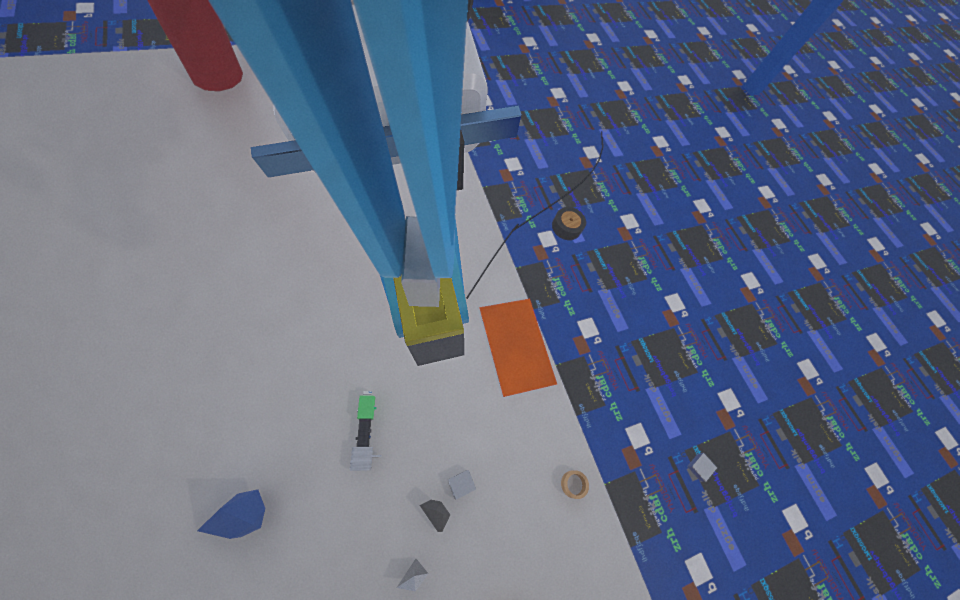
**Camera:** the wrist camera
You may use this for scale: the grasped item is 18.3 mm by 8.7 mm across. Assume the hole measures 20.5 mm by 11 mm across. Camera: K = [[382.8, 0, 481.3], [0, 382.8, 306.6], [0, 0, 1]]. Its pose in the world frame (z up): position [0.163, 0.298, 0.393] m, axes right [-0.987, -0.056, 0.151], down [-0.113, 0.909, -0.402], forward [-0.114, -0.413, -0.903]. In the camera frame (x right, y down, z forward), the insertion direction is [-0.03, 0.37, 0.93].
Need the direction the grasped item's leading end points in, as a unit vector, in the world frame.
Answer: [-0.06, -0.12, -0.99]

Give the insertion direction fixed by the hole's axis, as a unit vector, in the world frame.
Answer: [-0.11, -0.05, -0.99]

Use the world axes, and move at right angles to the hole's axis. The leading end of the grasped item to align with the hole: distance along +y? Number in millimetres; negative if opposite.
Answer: -2.8

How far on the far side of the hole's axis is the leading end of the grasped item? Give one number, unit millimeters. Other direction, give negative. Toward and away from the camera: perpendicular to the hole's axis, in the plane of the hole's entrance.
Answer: -3.4

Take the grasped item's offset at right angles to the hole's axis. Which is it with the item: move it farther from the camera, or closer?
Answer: Move it farther from the camera, 3.4 mm.

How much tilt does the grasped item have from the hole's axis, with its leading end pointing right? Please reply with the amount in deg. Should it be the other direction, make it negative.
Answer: -1

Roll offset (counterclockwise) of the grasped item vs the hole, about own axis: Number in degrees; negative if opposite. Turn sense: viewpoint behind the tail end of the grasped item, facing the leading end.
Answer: -14

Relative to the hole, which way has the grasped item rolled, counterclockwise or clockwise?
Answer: Clockwise

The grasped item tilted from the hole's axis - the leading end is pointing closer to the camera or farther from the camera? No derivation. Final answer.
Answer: Farther

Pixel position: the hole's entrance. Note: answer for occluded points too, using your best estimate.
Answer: (426, 295)

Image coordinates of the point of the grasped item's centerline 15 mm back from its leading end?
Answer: (422, 257)

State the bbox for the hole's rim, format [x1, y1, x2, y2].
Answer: [406, 267, 447, 325]

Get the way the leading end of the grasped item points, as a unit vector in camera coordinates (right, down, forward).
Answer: [-0.08, 0.29, 0.95]

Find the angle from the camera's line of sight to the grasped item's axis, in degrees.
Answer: 22

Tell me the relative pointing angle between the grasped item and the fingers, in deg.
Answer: 10

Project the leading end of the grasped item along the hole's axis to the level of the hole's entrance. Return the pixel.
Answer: (431, 303)

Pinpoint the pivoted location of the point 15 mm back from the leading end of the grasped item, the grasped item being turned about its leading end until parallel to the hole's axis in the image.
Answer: (420, 253)
